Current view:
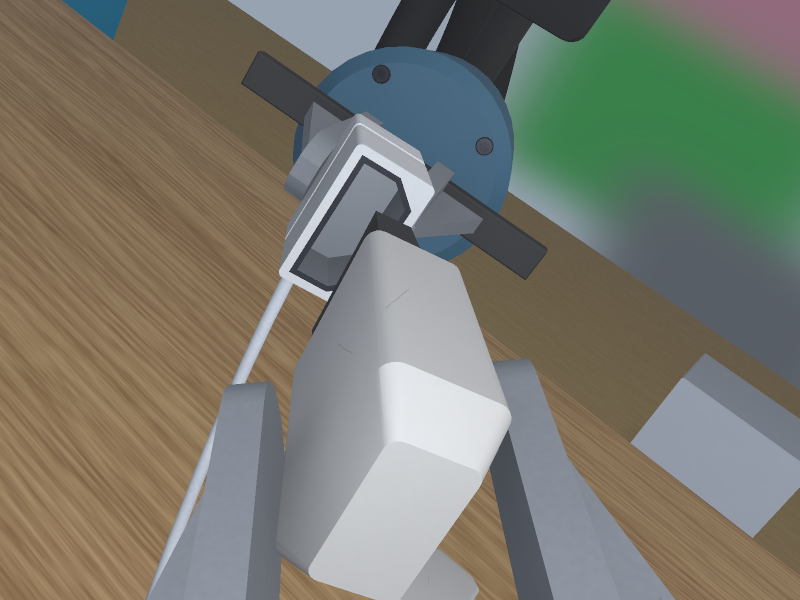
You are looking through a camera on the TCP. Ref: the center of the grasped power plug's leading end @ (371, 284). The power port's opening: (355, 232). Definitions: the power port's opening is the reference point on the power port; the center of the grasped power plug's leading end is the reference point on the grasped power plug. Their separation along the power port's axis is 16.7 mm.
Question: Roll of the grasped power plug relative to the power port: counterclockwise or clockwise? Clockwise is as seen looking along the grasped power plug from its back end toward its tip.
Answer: Counterclockwise

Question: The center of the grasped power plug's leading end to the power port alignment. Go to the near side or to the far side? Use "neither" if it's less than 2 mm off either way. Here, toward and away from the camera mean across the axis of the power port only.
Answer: Near side

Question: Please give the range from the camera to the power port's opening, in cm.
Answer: 13.3 cm

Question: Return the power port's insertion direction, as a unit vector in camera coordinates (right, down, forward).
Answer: [-0.07, -0.44, 0.90]

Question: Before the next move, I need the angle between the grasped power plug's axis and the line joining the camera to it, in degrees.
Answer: 25

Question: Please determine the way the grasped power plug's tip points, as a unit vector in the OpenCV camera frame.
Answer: [-0.07, -0.44, 0.90]

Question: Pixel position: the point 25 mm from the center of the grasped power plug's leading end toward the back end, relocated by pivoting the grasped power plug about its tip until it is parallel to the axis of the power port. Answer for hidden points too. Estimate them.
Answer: (378, 364)

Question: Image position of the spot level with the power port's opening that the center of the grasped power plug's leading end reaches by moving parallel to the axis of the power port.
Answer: (368, 245)

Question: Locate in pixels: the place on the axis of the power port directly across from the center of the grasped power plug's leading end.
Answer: (357, 270)

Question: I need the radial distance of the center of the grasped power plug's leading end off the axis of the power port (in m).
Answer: 0.0035
